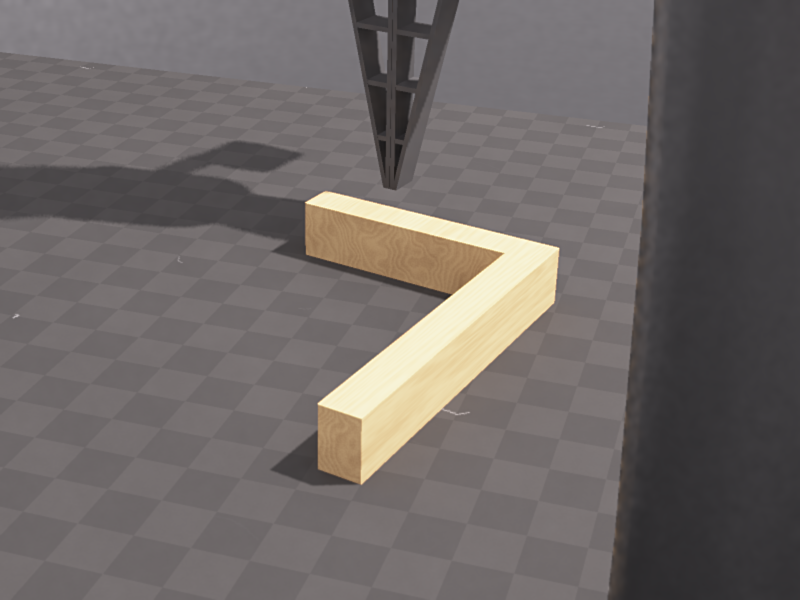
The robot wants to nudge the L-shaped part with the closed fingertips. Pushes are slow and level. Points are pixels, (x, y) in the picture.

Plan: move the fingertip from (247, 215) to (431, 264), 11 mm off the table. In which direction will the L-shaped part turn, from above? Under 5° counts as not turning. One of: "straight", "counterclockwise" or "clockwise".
clockwise
